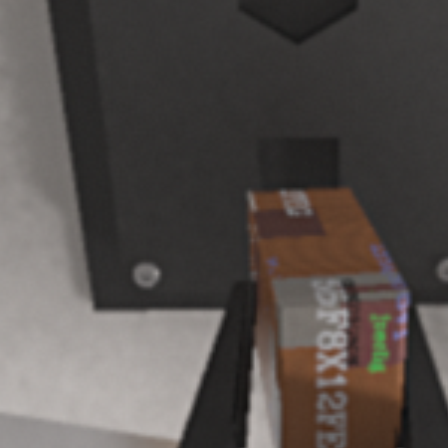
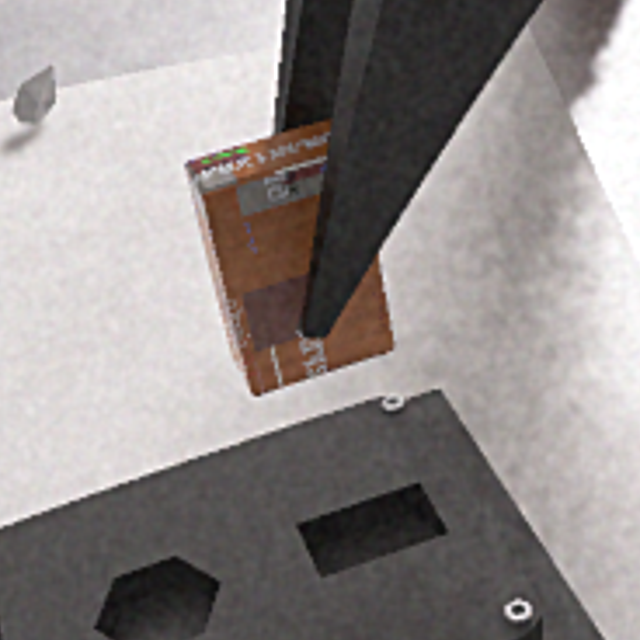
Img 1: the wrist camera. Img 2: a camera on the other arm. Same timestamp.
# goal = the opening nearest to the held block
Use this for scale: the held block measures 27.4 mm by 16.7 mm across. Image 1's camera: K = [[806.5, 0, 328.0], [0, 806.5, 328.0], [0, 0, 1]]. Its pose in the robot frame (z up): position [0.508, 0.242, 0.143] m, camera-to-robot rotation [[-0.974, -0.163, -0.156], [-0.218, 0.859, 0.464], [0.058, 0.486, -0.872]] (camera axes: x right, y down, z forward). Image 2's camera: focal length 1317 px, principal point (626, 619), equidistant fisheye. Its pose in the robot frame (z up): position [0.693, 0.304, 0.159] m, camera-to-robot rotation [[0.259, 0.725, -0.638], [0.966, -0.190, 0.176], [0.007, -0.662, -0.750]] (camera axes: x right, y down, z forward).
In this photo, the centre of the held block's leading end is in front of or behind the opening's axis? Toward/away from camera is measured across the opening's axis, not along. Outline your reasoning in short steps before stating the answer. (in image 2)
Image 2: tip at (312, 355), opening at (371, 528)
Image 1: tip at (299, 265), opening at (299, 198)
Let g be the gap along the axis, d the offset away from image 2's camera, and s the offset to the right in image 2
s ≈ -5.2 mm
In image 2 it looks 33.5 mm out along the axis: 0.72 g + 0.69 d + 0.01 s = 33.5
In image 1 it looks -0.9 mm across the axis (right is positive): 0.97 d - 0.26 s = -0.9
Solving: g = 48.8 mm, d = -2.3 mm
Final answer: in front

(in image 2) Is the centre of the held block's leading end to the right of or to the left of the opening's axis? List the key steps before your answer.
Tip at (312, 355), opening at (371, 528)
Gap along the axis ≈ 48.6 mm
Pushed straight in, it lands at (348, 541)
Its miss has a component of 24.6 px to the left
Scale that way ≈ 4.74 px/mm
Offset = 24.6 / 4.74 = 5.2 mm
Final answer: left

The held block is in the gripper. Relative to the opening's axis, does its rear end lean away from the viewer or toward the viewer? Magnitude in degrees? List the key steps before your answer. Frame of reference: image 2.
If it were straight, the held block would be seen about 54° from end-on
It's seen about 60° from end-on
Its rear end leans 60 - 54 = 6° away from the viewer, so its tip points toward the viewer
Final answer: 6 degrees away

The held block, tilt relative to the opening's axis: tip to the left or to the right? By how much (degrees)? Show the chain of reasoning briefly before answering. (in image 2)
Tip at (312, 355)
30 mm back along its center line: (281, 211)
If it were straight, that would be at (288, 217)
The difference has a component of 6.1 px to the left
At about 5.81 px/mm, that's 6.1 / 5.81 = 1.0 mm
Its rear end leans asin(1.0 / 30) = 2° that way, so its tip points to the right
Final answer: 2 degrees right
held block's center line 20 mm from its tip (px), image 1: (316, 317)
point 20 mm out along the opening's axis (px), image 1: (302, 231)
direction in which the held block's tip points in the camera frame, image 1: [-0.16, -0.47, 0.87]
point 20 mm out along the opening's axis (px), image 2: (358, 457)
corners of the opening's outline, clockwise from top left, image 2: (295, 524), (419, 481), (449, 533), (320, 578)
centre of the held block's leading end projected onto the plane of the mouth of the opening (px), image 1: (293, 175)

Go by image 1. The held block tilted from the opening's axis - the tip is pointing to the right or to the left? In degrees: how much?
6 degrees left
